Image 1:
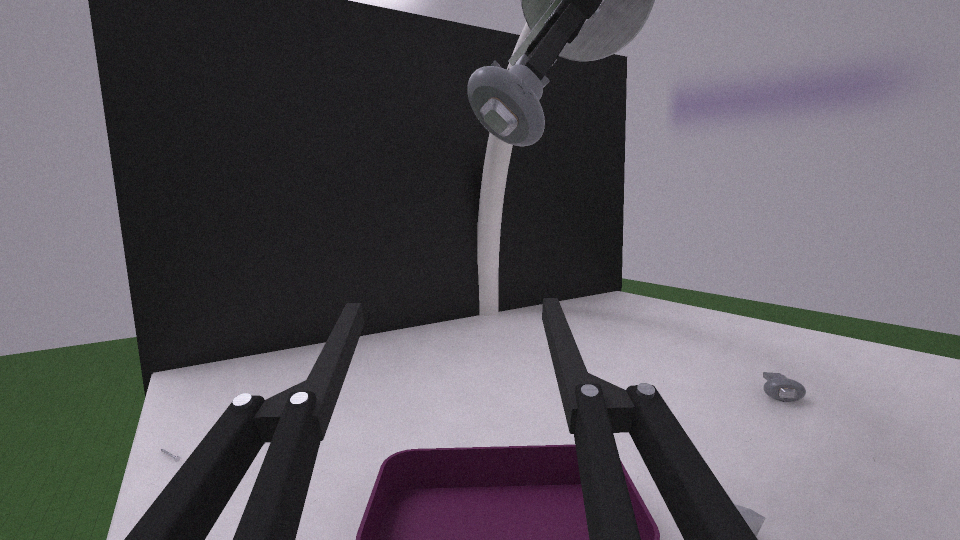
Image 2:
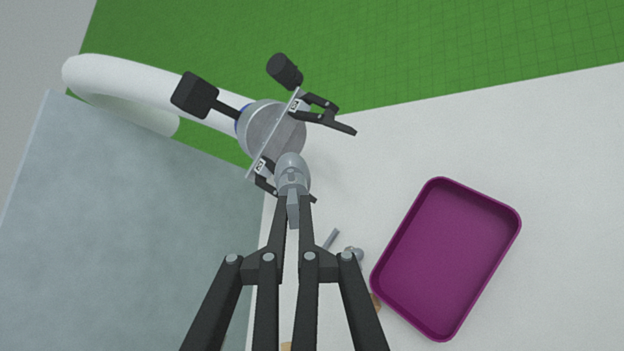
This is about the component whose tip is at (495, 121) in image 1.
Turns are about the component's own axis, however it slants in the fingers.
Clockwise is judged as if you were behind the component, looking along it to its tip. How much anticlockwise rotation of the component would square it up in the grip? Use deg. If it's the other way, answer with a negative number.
-3
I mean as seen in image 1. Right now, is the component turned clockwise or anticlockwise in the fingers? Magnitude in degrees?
3 degrees clockwise
